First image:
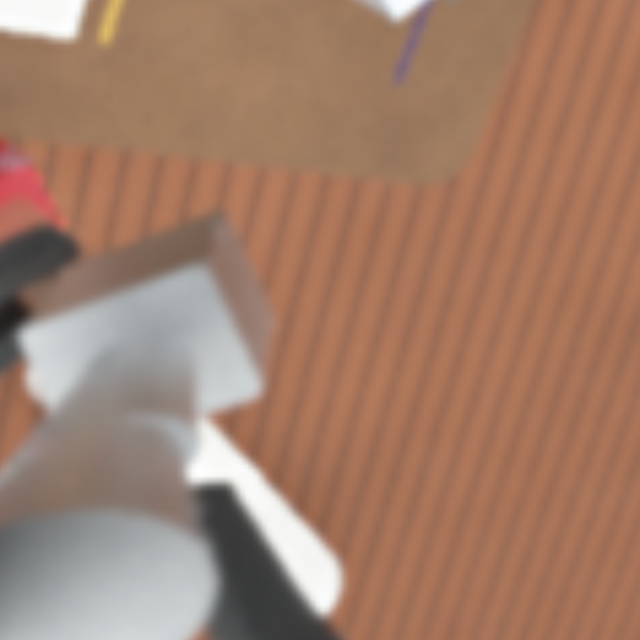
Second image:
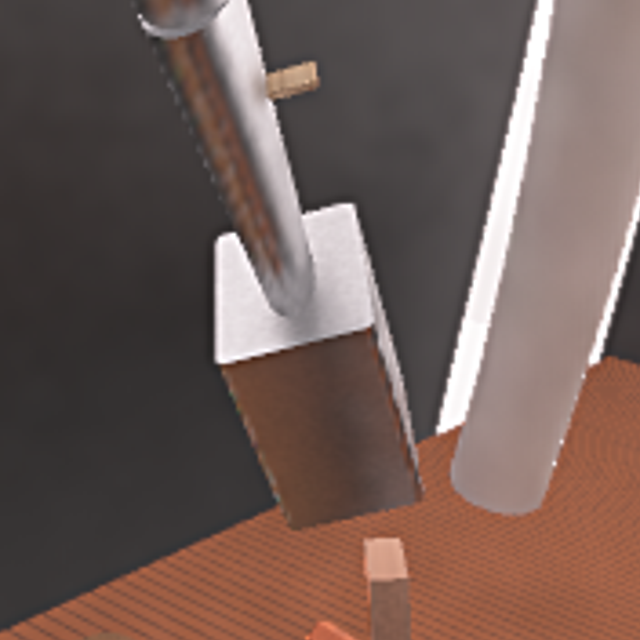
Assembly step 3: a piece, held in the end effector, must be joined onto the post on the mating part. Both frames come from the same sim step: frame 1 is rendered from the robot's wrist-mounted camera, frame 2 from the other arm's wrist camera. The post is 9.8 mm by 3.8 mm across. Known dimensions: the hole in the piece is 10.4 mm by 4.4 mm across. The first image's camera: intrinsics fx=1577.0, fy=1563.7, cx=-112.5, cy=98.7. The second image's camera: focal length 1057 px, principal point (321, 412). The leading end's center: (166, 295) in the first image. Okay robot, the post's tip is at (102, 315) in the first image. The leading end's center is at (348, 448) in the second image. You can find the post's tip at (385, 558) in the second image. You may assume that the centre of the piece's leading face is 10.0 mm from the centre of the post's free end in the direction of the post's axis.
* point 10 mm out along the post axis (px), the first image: (132, 342)
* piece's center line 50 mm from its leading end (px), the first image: (90, 476)
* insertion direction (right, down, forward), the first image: [-0.20, -0.16, 0.97]
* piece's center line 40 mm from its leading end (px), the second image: (227, 100)
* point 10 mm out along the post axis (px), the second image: (380, 465)
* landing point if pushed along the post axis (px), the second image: (354, 537)
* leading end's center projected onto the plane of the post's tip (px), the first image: (134, 270)

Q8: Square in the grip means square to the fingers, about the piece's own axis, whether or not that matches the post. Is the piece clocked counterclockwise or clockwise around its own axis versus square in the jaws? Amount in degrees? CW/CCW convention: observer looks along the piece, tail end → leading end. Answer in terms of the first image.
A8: counterclockwise, 20°

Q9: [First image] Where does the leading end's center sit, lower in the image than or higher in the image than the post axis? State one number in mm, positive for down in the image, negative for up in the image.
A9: -5.2

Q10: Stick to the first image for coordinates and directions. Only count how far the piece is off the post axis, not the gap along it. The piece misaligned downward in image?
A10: No

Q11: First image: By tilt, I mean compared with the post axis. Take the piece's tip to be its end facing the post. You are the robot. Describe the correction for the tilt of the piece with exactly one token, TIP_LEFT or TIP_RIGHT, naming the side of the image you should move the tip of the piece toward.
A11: TIP_LEFT

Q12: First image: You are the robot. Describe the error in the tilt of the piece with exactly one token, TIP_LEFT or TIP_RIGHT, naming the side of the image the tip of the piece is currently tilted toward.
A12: TIP_RIGHT
